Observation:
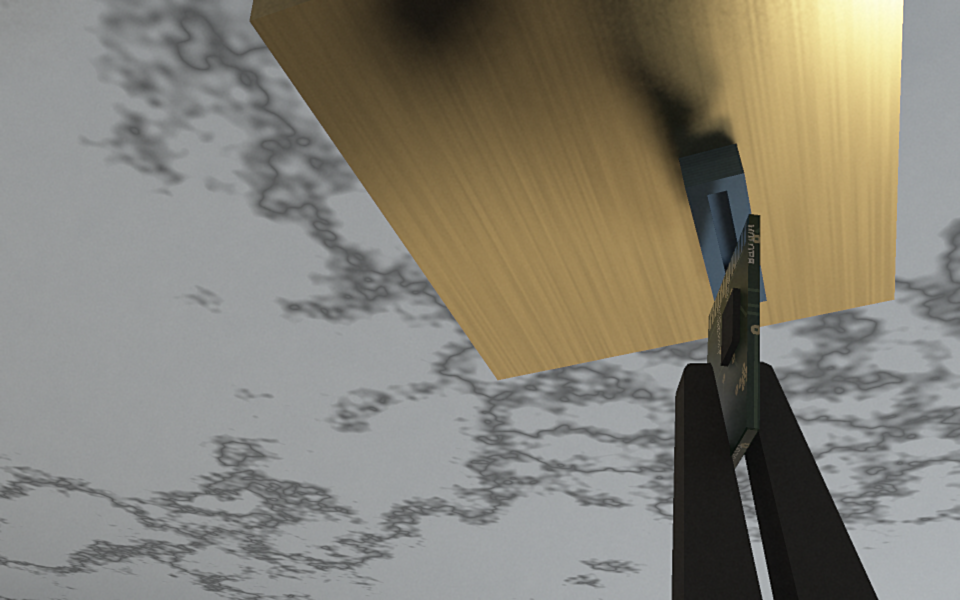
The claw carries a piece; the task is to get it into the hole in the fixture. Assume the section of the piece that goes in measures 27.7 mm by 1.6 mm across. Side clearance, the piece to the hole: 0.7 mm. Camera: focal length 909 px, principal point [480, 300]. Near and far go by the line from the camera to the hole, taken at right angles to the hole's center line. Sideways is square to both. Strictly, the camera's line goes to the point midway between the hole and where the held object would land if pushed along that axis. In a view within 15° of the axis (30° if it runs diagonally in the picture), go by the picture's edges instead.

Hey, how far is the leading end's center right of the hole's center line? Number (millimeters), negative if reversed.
0

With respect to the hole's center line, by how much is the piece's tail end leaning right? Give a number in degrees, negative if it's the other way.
-11

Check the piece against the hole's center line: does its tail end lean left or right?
left

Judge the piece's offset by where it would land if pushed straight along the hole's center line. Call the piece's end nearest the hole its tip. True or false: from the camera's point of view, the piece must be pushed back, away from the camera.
True

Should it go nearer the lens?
No

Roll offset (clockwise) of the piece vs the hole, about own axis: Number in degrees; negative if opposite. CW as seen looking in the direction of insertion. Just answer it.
+19

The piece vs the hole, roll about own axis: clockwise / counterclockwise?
clockwise

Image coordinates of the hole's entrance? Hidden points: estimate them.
[729, 249]

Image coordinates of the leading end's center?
[732, 268]

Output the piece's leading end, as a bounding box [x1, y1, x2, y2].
[708, 212, 760, 316]

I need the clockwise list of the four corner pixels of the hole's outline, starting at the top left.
[707, 195], [727, 190], [748, 295], [731, 299]

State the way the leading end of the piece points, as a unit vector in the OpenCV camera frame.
[0.16, -0.84, 0.52]

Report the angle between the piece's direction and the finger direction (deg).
11 degrees

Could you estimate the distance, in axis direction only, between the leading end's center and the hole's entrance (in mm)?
7 mm

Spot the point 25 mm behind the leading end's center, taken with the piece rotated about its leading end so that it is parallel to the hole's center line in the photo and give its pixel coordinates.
[766, 413]

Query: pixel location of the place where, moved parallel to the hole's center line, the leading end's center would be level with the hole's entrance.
[724, 233]

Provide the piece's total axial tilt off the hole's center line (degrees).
11 degrees
